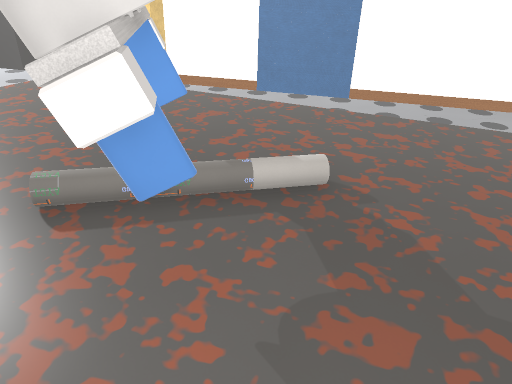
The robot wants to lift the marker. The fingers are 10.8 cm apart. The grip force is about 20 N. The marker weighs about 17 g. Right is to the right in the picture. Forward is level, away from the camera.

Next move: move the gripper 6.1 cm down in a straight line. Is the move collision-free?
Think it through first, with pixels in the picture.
Path of the gripper's tip: [169, 131] to [178, 239]
Height above the table: 3.2 cm to -2.9 cm
After 2.8 cm, a finger hits the table at [147, 265].
Answer: No.
